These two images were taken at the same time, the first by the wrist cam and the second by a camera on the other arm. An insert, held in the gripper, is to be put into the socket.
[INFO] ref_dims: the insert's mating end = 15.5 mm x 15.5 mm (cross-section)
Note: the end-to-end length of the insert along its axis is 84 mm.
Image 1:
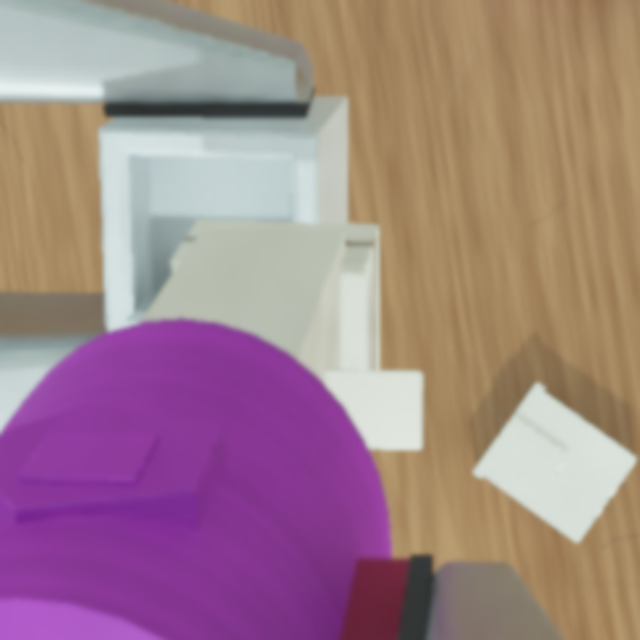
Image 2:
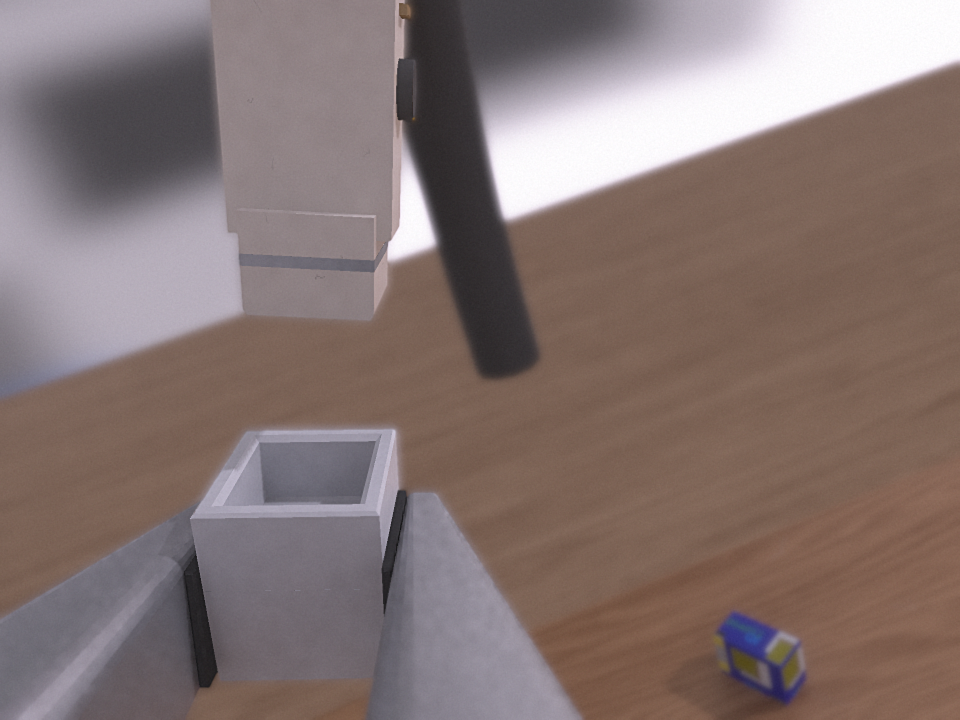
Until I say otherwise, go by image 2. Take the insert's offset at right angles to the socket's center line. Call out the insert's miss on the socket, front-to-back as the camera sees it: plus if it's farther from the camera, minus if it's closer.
+9.9 mm
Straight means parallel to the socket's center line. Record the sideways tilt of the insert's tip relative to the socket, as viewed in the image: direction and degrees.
Left, 3.5°
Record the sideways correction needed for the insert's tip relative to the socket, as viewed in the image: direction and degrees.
Right, 3.5°
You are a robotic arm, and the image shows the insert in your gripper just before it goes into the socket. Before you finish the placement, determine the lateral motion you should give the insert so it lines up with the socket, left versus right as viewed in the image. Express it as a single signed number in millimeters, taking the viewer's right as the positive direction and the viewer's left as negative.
-4.0 mm
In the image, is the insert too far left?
No
